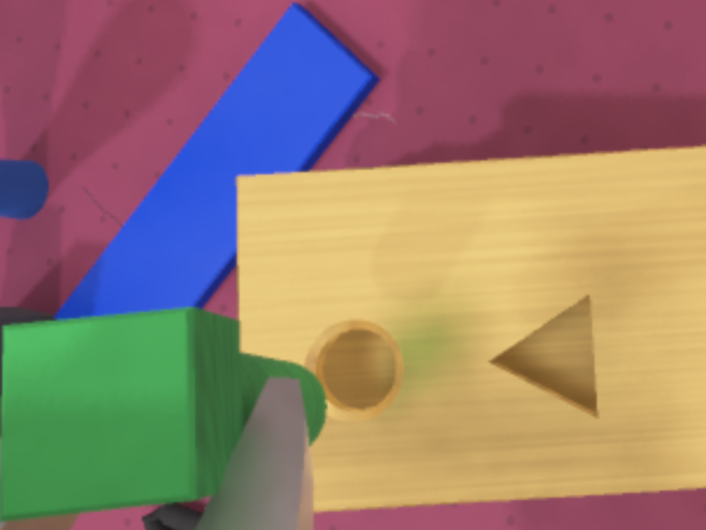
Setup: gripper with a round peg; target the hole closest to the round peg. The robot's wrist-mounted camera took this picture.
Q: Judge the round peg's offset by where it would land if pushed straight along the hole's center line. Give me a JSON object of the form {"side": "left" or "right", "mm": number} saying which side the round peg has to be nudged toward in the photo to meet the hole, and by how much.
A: {"side": "right", "mm": 3.3}
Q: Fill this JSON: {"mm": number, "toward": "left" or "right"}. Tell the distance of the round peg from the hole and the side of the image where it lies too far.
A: {"mm": 3.3, "toward": "left"}
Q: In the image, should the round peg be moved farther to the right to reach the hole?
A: Yes
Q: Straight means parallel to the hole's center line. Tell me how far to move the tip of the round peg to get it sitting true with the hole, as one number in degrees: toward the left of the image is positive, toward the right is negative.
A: -4°
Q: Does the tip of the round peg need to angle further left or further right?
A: Further right
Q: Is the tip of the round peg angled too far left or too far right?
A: Too far left
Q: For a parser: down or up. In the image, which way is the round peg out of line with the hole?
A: down
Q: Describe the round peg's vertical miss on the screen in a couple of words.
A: Too far down
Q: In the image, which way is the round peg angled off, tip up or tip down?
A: Tip down
